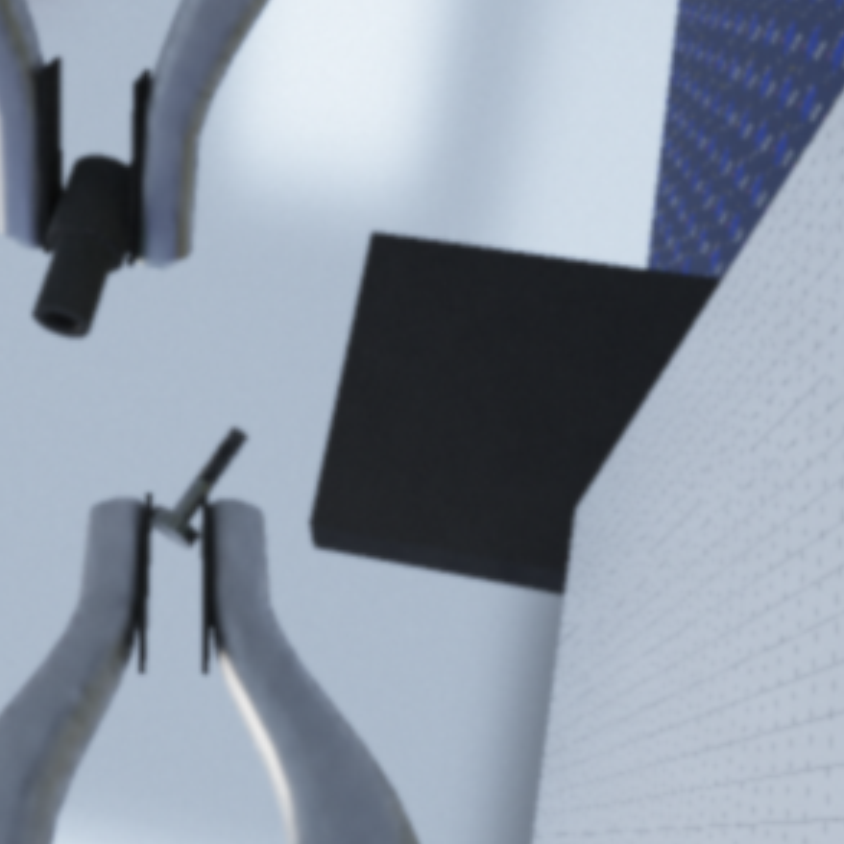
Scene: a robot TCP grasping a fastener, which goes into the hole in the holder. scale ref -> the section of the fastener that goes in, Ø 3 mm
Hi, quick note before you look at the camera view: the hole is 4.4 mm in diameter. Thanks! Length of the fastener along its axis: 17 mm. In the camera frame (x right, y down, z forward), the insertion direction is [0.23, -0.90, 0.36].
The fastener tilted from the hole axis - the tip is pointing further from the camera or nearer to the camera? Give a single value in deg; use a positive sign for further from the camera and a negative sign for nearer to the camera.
-7
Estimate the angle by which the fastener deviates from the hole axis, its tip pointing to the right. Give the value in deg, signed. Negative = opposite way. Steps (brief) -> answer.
Tip at (240,432)
10 mm back along its center line: (198,490)
If it were straight, that would be at (223,499)
The difference has a component of 24.7 px to the left
At about 7.45 px/mm, that's 24.7 / 7.45 = 3.3 mm
Its back end leans asin(3.3 / 10) = 19° that way, so its tip points to the right
So: +19
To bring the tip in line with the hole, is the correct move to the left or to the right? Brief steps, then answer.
Tip at (240,432), hole at (61,322)
Gap along the axis ≈ 7.1 mm
Pushed straight in, it lands at (251,387)
Its miss has a component of 201.4 px to the right
Scale that way ≈ 7.34 px/mm
Offset = 201.4 / 7.34 = 27.4 mm
So: left
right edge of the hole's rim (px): (76,327)
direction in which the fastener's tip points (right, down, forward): [0.55, -0.79, 0.26]
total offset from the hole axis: 27.5 mm
